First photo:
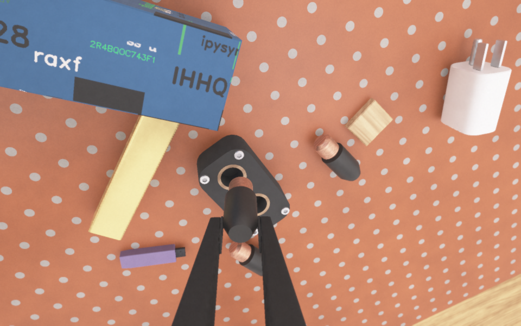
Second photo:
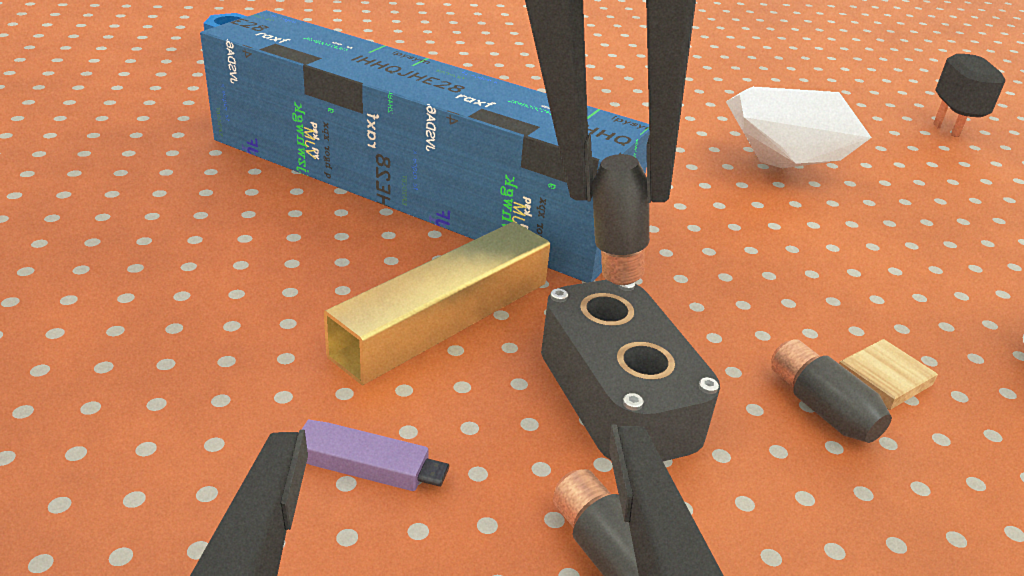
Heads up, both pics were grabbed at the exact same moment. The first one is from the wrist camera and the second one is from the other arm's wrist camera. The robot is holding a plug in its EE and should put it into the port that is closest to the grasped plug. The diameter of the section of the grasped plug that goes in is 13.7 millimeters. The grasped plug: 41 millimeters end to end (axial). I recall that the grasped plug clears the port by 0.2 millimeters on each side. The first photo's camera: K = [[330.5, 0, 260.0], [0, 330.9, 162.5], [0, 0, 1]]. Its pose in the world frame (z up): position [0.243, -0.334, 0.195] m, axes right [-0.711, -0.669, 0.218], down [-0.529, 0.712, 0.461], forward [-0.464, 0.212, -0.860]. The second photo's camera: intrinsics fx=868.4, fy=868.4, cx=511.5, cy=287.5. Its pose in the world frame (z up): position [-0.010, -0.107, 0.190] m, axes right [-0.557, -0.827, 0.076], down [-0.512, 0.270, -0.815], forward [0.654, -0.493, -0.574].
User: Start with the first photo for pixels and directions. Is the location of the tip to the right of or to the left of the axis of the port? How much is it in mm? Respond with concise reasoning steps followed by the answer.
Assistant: Tip at (240, 184), port at (232, 177)
Gap along the axis ≈ 12.4 mm
Pushed straight in, it lands at (237, 174)
Its miss has a component of 6.0 px to the right
Scale that way ≈ 1.65 px/mm
Offset = 6.0 / 1.65 = 3.6 mm
Final answer: right, 3.6 mm
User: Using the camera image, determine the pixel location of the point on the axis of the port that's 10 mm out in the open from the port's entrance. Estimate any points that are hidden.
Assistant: (234, 186)
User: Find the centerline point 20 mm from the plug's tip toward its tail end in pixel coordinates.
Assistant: (240, 206)
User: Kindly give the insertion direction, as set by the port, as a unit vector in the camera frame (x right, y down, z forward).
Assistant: [-0.22, -0.46, 0.86]
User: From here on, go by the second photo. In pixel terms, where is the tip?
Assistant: (623, 276)
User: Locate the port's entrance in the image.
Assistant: (607, 308)
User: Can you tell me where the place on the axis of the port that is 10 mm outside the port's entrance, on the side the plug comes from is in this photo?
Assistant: (611, 284)
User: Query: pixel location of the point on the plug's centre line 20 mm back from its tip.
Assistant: (621, 224)
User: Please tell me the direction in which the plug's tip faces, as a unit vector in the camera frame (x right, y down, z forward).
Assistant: [0.10, 0.82, 0.57]
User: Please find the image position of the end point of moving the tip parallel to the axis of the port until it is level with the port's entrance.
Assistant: (617, 307)
